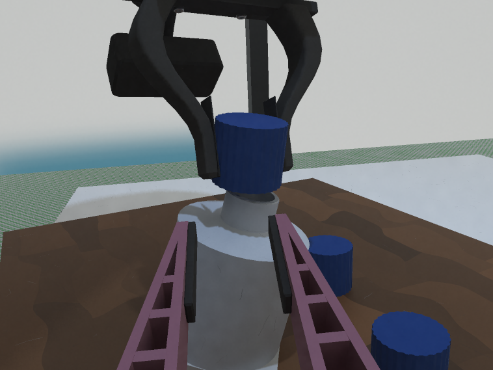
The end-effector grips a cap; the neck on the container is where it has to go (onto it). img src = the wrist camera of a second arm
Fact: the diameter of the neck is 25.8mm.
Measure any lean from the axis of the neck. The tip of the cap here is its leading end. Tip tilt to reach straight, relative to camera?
3° toward the camera.
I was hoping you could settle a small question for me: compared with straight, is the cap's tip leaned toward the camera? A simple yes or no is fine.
No
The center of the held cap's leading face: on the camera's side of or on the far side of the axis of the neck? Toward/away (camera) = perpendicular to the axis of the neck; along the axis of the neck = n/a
Camera's side
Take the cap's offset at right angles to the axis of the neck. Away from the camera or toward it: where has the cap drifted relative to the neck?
Toward it
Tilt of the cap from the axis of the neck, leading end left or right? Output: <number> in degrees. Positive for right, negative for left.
8
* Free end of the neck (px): (253, 192)
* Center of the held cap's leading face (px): (246, 181)
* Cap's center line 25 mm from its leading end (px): (251, 128)
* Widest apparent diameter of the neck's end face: 52 px
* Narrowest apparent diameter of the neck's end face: 16 px
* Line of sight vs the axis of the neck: 72°
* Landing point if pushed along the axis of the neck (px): (243, 192)
